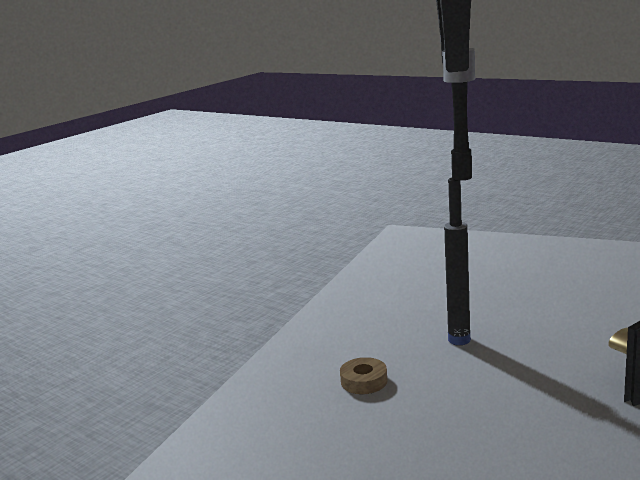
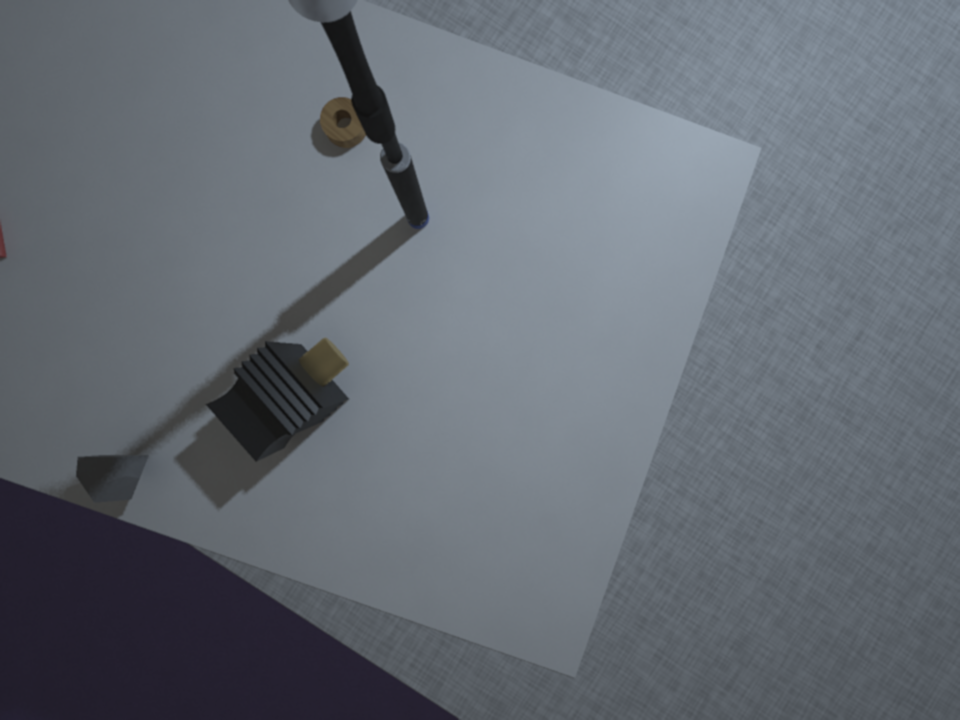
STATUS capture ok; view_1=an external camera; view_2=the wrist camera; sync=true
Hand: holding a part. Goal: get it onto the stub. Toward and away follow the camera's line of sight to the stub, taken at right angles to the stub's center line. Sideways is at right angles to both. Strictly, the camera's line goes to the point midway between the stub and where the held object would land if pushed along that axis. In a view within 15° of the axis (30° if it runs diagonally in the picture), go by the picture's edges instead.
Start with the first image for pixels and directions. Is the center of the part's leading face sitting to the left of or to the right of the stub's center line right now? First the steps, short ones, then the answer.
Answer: Leading end at (462, 177), stub at (454, 178)
Gap along the axis ≈ 0.1 mm
Pushed straight on, it lands at (462, 178)
Its miss has a component of 7.8 px to the right
Scale that way ≈ 1.67 px/mm
Offset = 7.8 / 1.67 = 4.7 mm
Answer: right

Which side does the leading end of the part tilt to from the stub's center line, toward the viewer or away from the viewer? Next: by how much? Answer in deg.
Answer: 0°

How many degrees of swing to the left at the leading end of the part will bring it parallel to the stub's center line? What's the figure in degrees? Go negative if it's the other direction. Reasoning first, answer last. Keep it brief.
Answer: Leading end at (462, 177)
50 mm back along its center line: (459, 95)
If it were straight, that would be at (459, 95)
The difference has a component of 0.0 px to the left
At about 1.74 px/mm, that's 0.0 / 1.74 = 0.0 mm
Its rear end leans asin(0.0 / 50) = 0° that way
Answer: 0

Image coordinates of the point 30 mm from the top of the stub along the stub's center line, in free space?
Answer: (452, 130)

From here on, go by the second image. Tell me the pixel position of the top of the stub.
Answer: (380, 117)

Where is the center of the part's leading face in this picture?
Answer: (380, 128)

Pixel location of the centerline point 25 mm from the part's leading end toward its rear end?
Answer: (362, 84)

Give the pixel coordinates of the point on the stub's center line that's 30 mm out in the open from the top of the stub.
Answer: (357, 58)

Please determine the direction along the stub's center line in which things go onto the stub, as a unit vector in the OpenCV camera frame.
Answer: [-0.02, 0.01, 1.00]

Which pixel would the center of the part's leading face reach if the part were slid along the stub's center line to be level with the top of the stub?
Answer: (380, 129)
